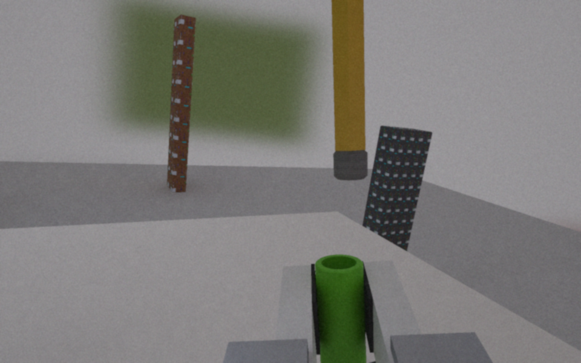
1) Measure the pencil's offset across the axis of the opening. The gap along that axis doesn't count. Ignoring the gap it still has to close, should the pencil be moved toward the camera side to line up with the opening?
No
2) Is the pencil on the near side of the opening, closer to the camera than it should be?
Yes
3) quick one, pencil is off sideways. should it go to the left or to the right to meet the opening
to the left
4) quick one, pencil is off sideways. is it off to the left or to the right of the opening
to the right
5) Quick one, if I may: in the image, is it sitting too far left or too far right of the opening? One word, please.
right
